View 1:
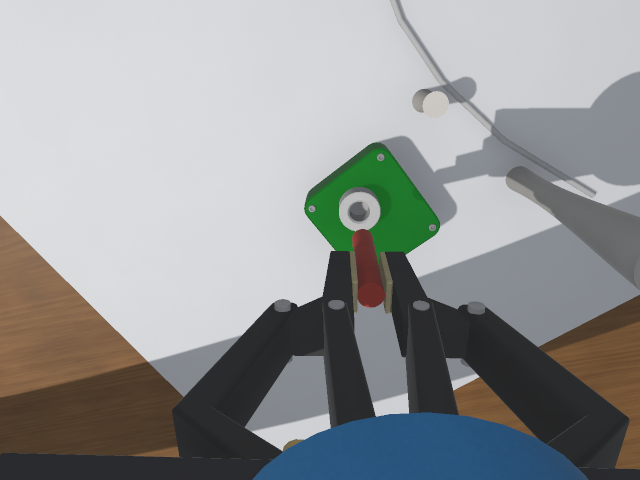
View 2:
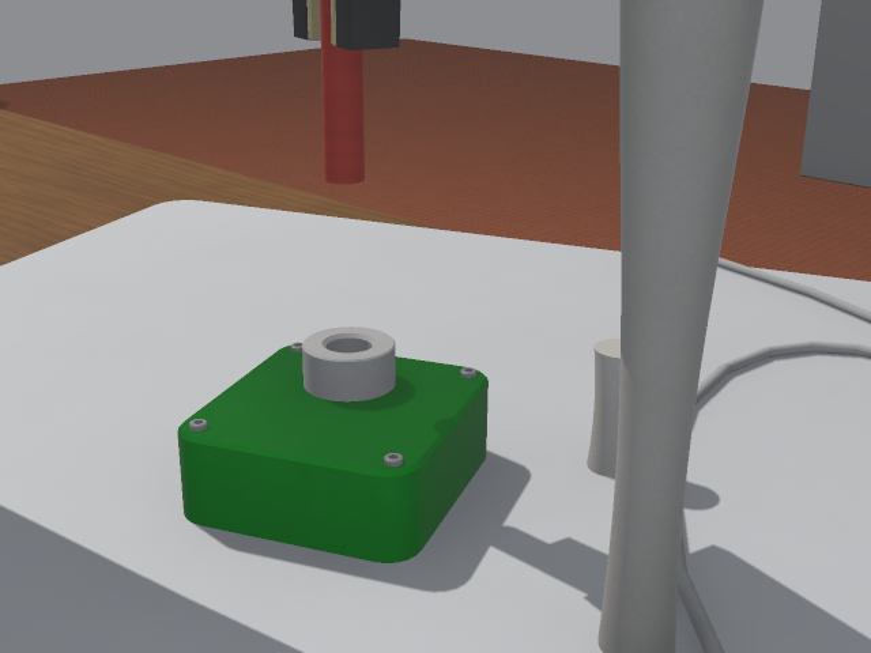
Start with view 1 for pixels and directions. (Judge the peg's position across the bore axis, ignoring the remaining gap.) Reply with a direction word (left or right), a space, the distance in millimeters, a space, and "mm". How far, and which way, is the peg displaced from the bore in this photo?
left 1 mm
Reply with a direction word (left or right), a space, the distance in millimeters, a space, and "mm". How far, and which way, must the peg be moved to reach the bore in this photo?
right 1 mm
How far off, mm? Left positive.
1 mm
